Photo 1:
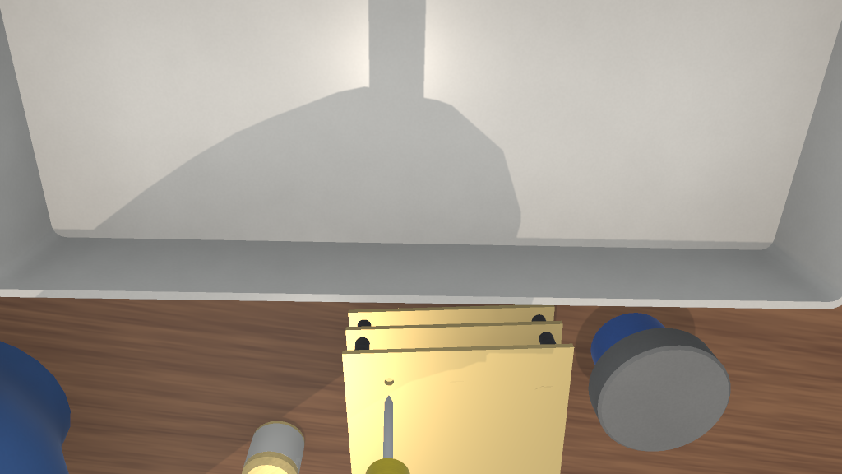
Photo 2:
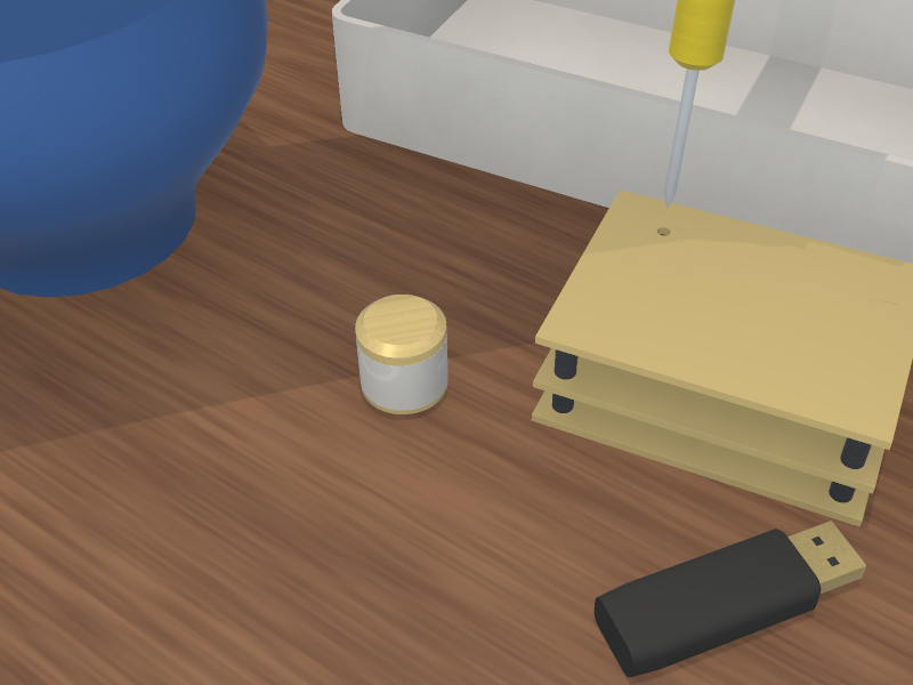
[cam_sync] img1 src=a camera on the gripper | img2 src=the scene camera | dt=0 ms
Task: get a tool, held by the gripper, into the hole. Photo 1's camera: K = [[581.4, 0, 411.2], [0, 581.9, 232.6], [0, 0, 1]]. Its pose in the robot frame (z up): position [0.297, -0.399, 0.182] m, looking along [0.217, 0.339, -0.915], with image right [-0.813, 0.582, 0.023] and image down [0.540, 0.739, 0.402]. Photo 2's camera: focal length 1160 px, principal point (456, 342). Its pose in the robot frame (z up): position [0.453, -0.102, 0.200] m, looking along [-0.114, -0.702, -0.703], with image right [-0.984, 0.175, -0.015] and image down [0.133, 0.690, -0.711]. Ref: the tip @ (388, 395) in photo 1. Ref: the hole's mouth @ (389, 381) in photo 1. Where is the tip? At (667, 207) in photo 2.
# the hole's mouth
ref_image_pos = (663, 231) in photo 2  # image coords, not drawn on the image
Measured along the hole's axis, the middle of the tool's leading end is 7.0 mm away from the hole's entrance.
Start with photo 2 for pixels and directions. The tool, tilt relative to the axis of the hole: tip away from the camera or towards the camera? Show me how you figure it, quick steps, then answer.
If it were straight, the tool would be seen about 52° from end-on
It's seen about 60° from end-on
Its tail end leans 60 - 52 = 8° away from the camera, so its tip points towards the camera
Answer: Towards
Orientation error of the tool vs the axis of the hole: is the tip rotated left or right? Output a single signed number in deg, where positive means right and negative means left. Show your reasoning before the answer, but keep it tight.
Tip at (667, 207)
30 mm back along its center line: (689, 87)
If it were straight, that would be at (683, 95)
The difference has a component of 5.4 px right
At about 4.76 px/mm, that's 5.4 / 4.76 = 1.1 mm
Its tail end leans asin(1.1 / 30) = 2° that way, so its tip points left
Answer: -2
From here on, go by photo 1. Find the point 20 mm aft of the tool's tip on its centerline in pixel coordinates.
(388, 434)
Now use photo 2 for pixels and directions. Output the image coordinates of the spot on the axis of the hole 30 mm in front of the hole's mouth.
(679, 123)
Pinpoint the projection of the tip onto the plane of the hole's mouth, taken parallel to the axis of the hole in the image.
(663, 231)
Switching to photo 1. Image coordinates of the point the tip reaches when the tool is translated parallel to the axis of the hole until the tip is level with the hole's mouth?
(389, 381)
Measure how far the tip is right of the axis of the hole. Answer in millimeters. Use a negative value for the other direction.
0.0
